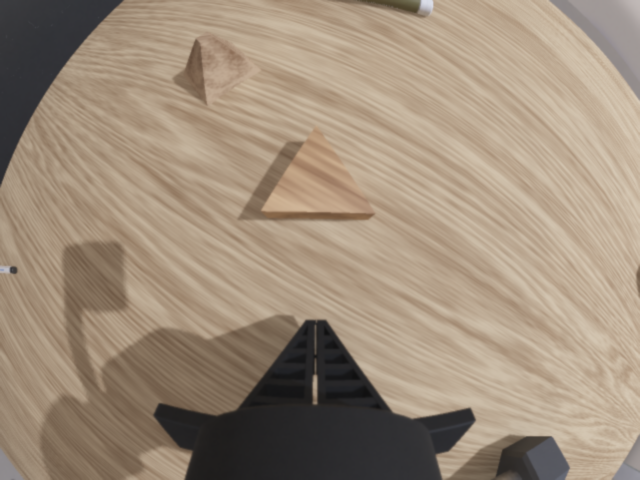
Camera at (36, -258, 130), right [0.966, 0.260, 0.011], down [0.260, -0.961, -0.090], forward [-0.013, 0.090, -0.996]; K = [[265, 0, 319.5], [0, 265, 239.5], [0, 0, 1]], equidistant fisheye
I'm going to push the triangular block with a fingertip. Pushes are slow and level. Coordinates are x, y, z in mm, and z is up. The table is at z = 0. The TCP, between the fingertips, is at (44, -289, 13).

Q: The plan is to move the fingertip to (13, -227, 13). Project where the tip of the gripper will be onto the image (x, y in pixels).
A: (285, 185)

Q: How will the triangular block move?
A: It slides, and turns clockwise by about 40° (seen from above).

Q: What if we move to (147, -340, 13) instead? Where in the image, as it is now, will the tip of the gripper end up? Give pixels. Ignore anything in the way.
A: (463, 440)
